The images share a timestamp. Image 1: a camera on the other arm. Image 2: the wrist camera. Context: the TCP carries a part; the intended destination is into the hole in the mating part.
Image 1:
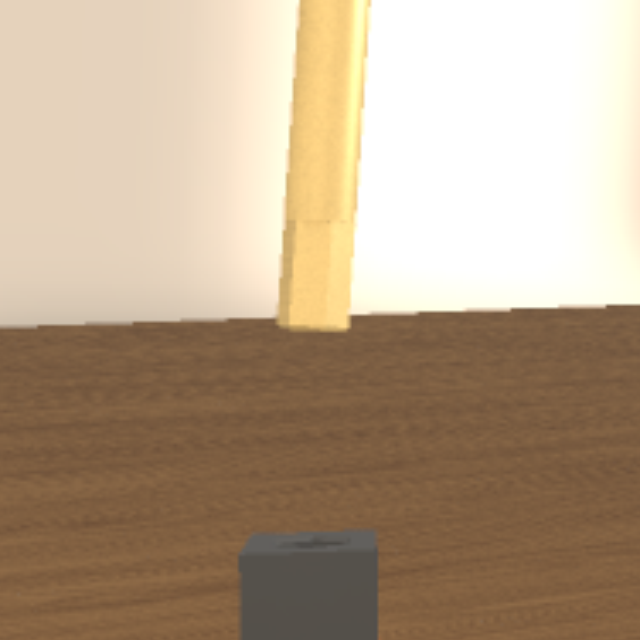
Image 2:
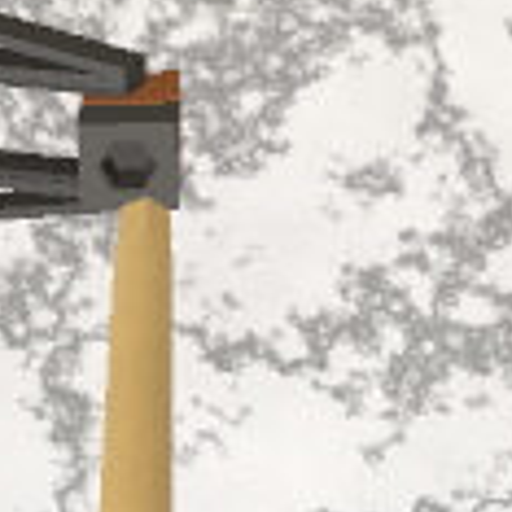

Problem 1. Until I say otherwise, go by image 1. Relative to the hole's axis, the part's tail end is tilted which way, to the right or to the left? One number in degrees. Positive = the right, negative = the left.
+5
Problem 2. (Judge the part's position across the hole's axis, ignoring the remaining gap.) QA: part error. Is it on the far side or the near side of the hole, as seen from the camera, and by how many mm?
Far side, 3 mm
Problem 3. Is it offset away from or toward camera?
Away
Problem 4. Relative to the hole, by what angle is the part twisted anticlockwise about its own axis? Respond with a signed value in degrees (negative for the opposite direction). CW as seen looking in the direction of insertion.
+23
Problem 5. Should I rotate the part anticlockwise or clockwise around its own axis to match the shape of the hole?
clockwise
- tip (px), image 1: (312, 330)
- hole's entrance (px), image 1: (310, 541)
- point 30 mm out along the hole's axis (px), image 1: (305, 208)
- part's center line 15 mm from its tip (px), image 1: (323, 169)
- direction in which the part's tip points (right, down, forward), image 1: [-0.06, 0.99, -0.11]
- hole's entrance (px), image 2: (128, 167)
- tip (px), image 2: (144, 220)
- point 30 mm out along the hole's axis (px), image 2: (118, 253)
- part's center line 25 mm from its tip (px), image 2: (141, 319)
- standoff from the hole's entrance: 19 mm
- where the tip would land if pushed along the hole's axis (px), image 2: (148, 168)
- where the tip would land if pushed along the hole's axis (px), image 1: (315, 537)
